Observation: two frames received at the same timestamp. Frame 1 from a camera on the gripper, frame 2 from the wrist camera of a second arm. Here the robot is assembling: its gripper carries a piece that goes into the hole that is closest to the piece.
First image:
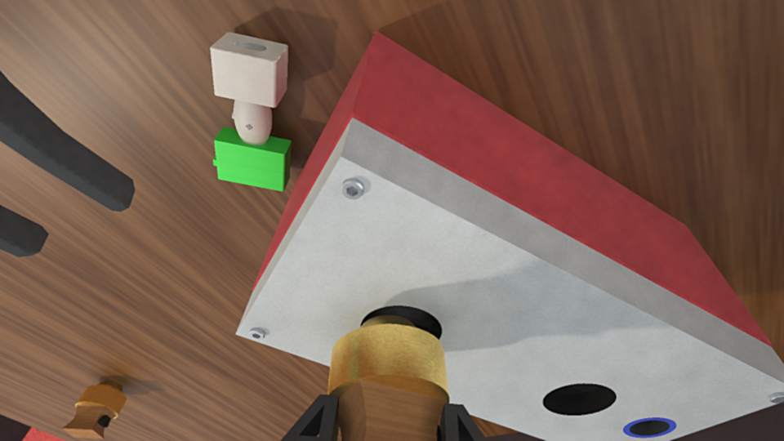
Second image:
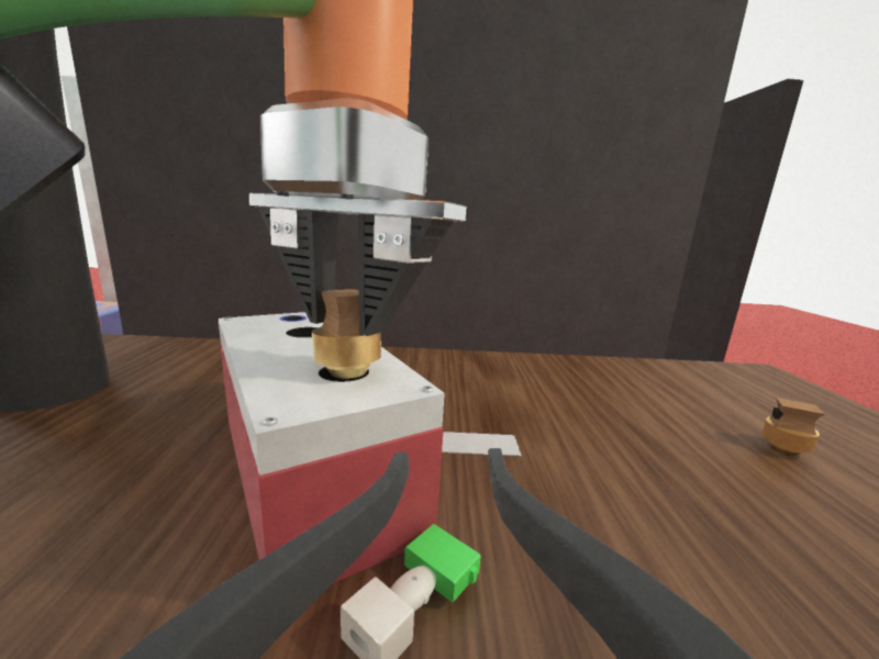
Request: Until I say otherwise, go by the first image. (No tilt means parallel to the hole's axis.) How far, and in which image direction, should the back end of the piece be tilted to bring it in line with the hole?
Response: 4° to the left
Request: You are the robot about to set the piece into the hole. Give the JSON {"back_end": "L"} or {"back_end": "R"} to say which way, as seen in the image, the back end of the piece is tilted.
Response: {"back_end": "R"}
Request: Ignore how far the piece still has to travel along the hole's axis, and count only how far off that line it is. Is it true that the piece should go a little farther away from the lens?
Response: Yes
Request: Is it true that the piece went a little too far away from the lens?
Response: No
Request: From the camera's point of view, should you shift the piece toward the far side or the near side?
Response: The far side
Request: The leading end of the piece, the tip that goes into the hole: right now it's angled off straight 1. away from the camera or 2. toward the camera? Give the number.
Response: 2
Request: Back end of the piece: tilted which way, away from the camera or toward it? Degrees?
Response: Away from the camera, 2°
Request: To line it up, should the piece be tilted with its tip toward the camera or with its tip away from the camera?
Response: Tilt it 2° with its tip away from the camera.
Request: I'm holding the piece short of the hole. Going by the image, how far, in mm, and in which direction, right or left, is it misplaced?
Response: 3.9 mm, left
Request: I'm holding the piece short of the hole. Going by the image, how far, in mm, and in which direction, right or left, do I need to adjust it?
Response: 3.9 mm, right
